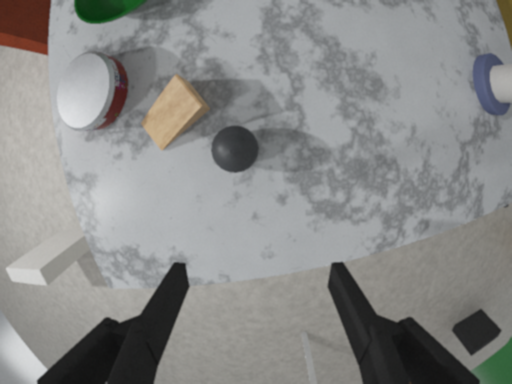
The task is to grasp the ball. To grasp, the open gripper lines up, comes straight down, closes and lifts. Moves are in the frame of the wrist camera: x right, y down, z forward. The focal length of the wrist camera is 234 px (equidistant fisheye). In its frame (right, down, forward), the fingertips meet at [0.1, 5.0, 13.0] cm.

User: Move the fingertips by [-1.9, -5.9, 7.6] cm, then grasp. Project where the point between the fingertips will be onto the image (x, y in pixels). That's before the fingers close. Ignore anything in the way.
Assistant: [236, 182]

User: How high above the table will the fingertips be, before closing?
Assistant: 2.4 cm

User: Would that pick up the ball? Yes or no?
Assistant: No
